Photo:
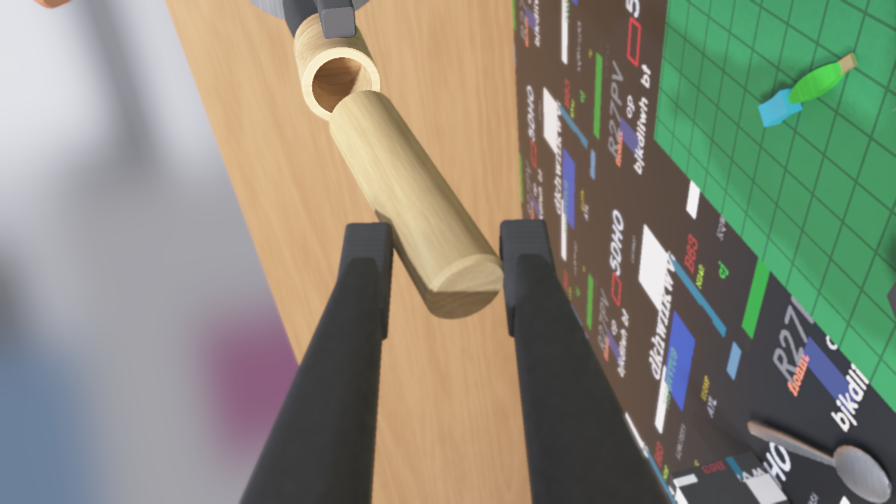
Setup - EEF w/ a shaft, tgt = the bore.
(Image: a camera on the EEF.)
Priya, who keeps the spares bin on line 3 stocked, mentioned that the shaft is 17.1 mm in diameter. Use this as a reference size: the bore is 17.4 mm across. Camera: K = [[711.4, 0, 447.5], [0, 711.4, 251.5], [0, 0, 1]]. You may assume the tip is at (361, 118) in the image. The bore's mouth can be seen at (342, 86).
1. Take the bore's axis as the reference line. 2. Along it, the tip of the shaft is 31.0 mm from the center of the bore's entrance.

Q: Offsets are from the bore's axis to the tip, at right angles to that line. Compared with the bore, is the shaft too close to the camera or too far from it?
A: Too close

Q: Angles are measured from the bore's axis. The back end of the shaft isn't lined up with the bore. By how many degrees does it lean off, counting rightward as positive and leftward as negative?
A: +8°

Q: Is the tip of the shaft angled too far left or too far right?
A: Too far left
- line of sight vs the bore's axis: 22°
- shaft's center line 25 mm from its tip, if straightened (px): (377, 164)
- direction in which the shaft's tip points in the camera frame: [-0.41, -0.65, 0.65]
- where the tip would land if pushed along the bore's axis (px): (345, 73)

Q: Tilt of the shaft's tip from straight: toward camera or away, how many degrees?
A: Toward, 11°

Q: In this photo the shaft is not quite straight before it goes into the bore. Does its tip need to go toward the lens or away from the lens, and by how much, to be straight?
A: Away from the lens, 11°
